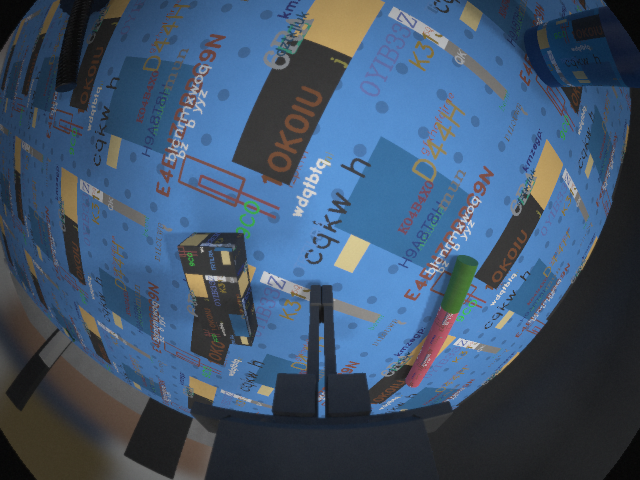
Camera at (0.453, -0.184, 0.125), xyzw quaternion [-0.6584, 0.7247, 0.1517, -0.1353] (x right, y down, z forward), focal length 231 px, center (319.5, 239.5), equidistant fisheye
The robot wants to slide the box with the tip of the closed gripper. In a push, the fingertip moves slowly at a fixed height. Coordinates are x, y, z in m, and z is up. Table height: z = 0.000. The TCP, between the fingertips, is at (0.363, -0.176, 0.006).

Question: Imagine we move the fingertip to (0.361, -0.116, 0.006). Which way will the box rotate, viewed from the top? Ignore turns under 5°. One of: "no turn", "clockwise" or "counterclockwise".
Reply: clockwise

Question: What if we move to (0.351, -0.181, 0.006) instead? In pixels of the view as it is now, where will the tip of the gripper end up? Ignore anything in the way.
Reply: (330, 308)

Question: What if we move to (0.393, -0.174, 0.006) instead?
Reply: (311, 254)

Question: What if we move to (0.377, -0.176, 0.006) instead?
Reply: (319, 276)
